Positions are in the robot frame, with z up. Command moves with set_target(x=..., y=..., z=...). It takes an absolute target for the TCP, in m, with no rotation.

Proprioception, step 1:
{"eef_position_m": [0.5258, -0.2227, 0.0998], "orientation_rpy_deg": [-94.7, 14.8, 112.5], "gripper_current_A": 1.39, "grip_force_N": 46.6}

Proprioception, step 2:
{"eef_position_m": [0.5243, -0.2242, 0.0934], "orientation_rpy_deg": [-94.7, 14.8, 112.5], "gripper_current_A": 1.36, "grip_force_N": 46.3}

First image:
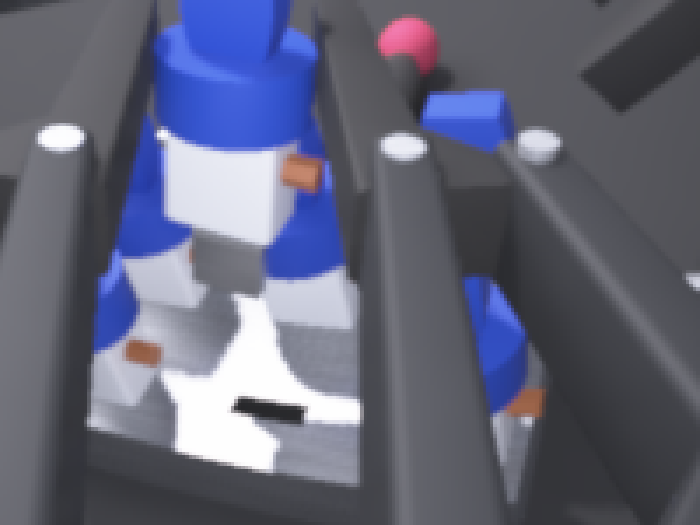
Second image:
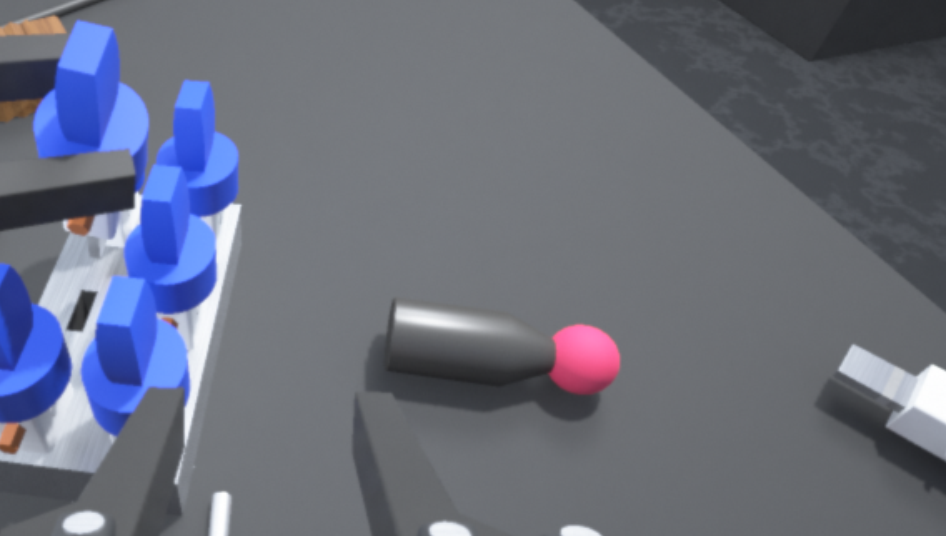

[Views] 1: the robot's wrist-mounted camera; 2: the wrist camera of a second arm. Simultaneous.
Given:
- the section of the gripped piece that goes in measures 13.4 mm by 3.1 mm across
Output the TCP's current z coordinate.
0.0934
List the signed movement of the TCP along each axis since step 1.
[-0.0015, -0.0015, -0.0064]
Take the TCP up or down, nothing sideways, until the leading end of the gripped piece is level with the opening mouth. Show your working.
Now at [0.5243, -0.2242, 0.0934]
Move by [0.0000, 0.0000, -0.0265]
x: 0.5243 + 0.0000 = 0.5243
y: -0.2242 + 0.0000 = -0.2242
z: 0.0934 - 0.0265 = 0.0669
=> set_target(x=0.5243, y=-0.2242, z=0.0669)
